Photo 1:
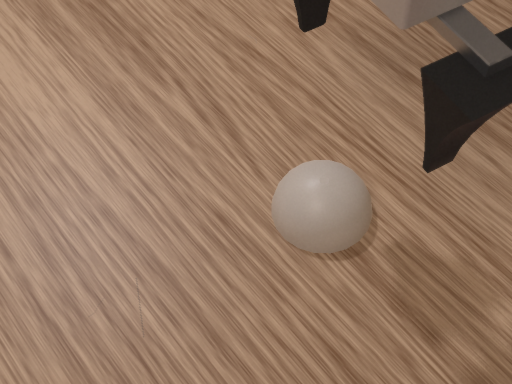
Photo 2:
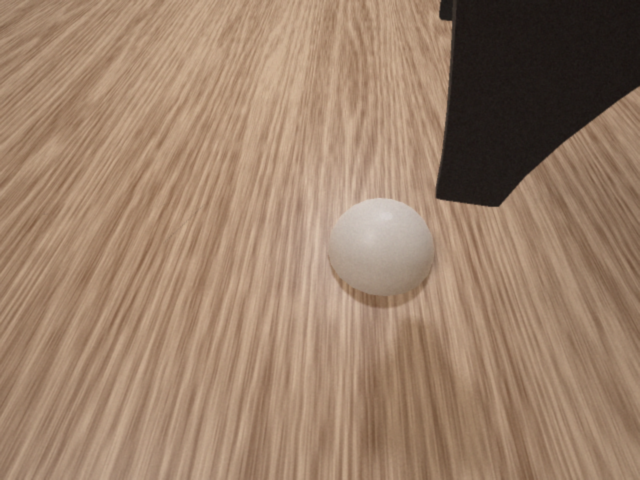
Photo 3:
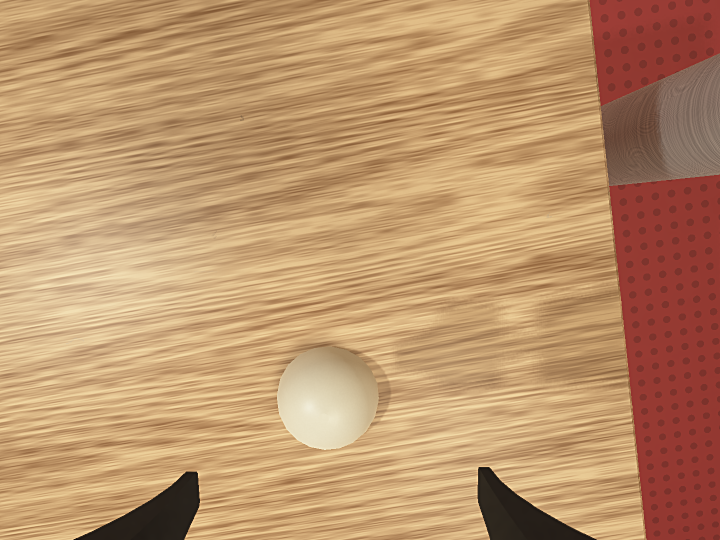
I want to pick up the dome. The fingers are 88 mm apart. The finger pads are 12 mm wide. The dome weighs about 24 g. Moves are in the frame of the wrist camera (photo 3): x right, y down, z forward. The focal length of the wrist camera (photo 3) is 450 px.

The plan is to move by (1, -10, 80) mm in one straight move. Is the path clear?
Yes.

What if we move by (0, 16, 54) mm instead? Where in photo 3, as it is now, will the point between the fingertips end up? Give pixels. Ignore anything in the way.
(342, 463)

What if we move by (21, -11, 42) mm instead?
(394, 410)
